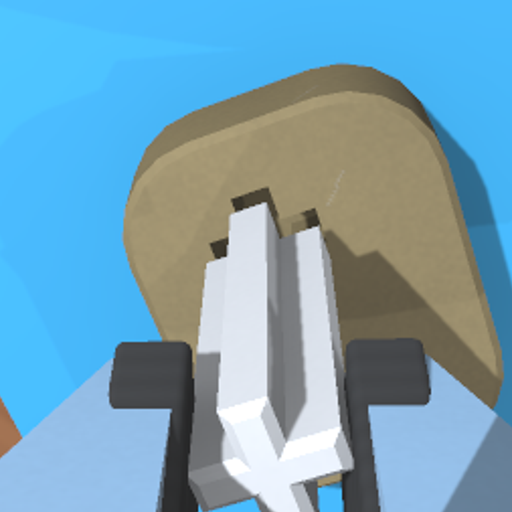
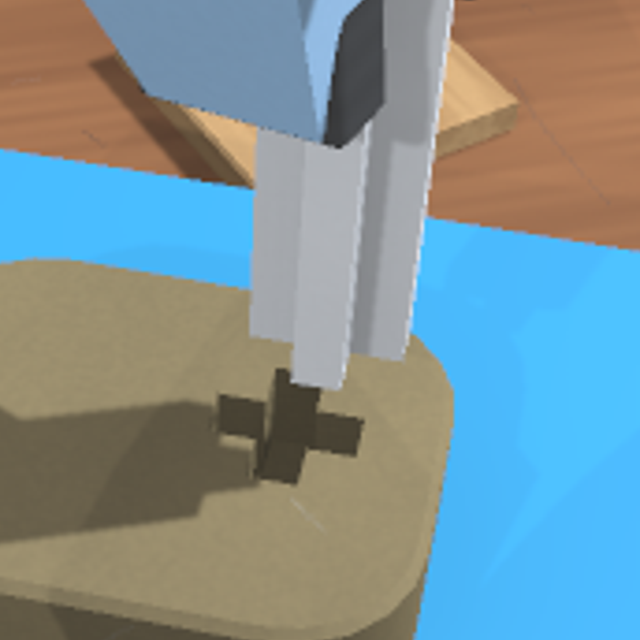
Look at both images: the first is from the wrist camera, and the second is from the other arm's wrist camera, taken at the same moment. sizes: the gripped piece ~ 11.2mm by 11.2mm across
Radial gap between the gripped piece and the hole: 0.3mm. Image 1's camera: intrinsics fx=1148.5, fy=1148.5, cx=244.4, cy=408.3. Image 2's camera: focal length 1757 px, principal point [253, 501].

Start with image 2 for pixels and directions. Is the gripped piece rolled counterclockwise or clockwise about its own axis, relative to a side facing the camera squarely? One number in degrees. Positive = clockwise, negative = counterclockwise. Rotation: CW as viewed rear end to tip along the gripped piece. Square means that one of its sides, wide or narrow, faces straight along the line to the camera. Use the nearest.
7.0
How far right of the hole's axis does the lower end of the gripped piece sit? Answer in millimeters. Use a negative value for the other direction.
2.8
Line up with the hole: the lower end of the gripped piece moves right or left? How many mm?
left, 2.8 mm
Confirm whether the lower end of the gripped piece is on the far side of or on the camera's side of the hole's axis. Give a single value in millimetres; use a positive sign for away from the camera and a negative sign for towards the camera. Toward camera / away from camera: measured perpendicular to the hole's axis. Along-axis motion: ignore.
-1.4
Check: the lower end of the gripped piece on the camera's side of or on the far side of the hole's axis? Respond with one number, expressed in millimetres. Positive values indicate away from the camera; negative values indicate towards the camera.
-1.4
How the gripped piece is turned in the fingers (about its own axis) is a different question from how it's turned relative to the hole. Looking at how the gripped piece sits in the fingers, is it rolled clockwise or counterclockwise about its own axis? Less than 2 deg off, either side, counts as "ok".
counterclockwise
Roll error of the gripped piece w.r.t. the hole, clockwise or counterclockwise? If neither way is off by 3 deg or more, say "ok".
ok
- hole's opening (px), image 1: [268, 243]
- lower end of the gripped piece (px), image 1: [268, 257]
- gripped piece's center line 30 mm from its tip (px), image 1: [269, 419]
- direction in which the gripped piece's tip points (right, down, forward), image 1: [0.01, -0.51, 0.86]
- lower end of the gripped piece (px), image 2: [329, 339]
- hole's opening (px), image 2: [286, 425]
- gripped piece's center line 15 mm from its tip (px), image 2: [342, 179]
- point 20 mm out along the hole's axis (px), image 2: [298, 232]
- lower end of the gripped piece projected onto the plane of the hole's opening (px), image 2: [320, 440]
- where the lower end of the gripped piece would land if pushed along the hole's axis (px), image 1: [267, 215]
